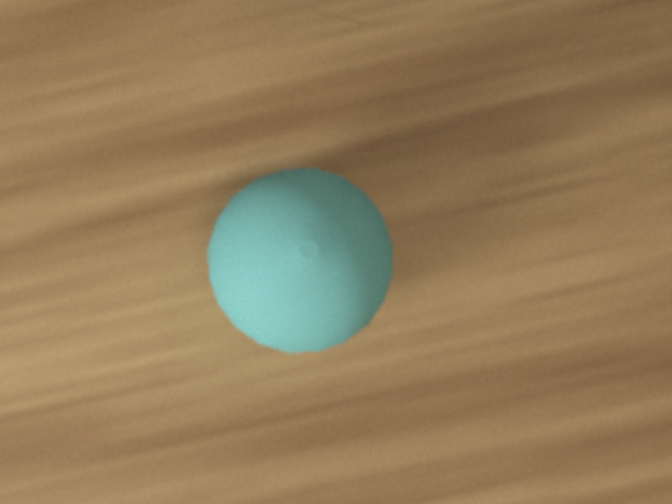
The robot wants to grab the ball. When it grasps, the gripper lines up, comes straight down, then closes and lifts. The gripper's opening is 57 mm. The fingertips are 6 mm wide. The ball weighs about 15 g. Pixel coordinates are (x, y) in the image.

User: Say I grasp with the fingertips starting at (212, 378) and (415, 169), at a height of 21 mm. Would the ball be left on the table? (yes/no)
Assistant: no
